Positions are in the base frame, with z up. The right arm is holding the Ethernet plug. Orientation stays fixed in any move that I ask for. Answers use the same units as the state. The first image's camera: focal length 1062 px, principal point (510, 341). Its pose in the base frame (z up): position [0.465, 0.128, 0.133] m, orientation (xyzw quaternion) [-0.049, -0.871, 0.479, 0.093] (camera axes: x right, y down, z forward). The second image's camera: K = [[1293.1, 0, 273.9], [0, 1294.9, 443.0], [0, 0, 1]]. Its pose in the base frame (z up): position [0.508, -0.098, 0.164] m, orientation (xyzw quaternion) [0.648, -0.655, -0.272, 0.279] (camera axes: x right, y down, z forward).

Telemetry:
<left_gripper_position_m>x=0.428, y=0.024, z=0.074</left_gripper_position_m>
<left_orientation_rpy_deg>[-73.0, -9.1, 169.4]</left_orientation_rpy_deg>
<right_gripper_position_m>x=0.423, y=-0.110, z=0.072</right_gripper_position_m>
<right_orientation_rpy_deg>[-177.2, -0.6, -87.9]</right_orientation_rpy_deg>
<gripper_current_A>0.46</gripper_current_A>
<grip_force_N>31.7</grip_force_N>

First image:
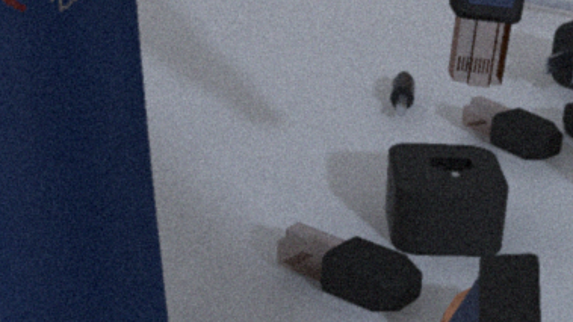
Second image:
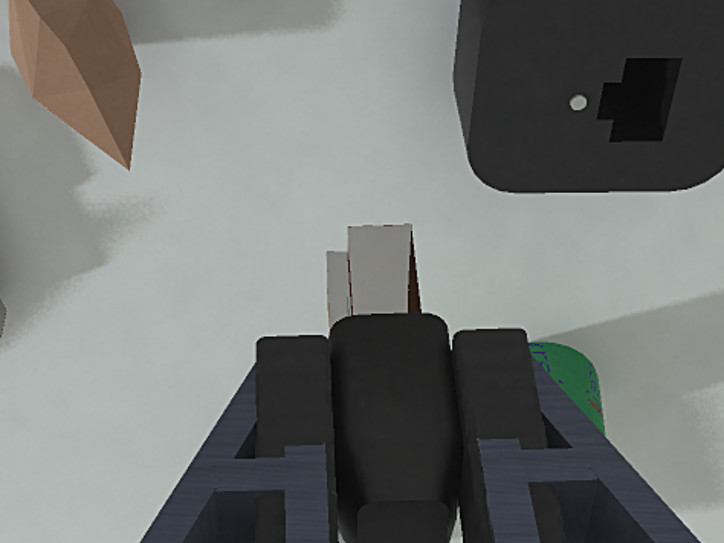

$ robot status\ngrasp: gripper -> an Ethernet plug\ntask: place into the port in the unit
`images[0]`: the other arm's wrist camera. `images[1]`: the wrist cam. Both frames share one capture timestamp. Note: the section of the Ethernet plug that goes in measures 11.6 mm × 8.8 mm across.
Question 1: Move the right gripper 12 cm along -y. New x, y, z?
x=0.423, y=-0.230, z=0.072

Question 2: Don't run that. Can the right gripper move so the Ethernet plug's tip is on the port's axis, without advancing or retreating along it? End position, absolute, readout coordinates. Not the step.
x=0.421, y=-0.147, z=0.072
